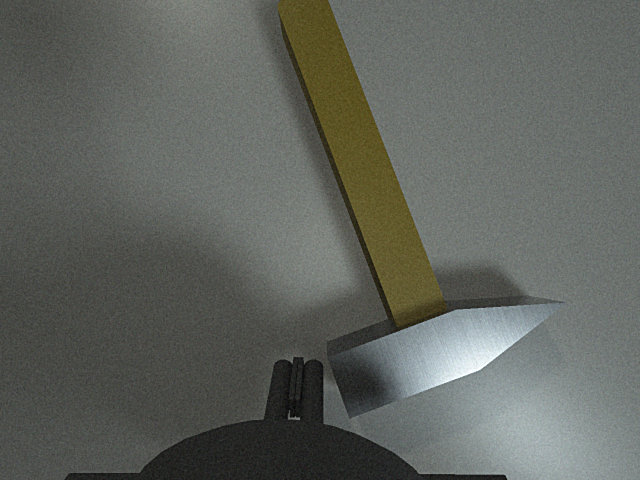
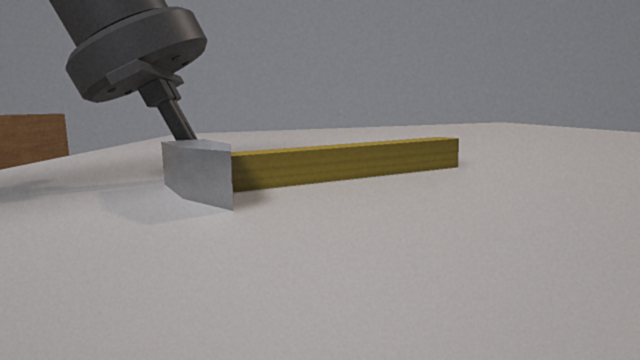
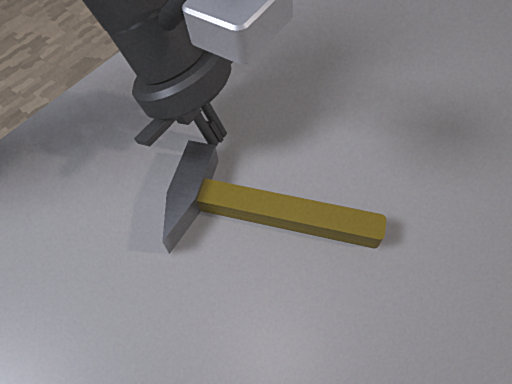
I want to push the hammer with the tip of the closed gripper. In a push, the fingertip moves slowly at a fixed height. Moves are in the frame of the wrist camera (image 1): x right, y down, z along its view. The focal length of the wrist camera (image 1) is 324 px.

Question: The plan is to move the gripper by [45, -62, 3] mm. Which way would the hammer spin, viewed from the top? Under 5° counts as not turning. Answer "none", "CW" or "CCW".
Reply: CW

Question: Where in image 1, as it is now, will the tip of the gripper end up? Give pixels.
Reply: [402, 220]

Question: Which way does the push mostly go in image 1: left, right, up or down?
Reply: up

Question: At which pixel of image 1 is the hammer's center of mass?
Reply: [414, 326]

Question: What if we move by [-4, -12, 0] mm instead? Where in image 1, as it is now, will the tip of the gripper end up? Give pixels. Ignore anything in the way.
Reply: [288, 337]

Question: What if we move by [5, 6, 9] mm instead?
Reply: [310, 371]

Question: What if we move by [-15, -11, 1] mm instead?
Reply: [263, 339]

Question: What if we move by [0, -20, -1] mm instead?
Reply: [298, 317]
